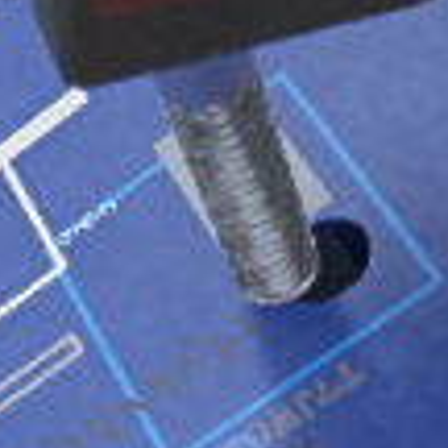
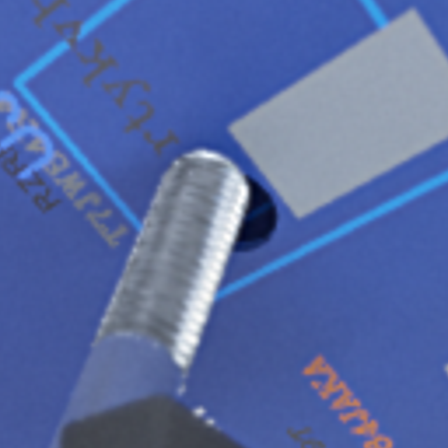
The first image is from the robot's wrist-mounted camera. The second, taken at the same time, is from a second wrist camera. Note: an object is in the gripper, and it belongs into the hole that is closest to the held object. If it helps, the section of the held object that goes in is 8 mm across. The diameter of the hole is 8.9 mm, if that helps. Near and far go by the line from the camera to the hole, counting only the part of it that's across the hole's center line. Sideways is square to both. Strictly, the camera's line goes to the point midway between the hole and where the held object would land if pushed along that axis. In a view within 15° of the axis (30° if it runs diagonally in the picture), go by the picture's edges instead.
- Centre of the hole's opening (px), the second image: [231, 212]
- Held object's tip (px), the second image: [207, 185]
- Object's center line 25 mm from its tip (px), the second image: [132, 379]
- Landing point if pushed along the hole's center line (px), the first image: [283, 280]
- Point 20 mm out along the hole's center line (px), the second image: [166, 343]
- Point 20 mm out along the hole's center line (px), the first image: [246, 106]
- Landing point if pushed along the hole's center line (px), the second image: [212, 176]
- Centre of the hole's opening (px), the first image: [324, 259]
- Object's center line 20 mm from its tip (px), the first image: [217, 107]
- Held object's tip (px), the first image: [278, 270]
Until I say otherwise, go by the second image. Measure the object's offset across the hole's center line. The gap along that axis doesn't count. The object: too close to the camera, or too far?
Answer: Too close
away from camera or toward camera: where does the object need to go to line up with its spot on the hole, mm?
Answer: away from camera, 2.5 mm
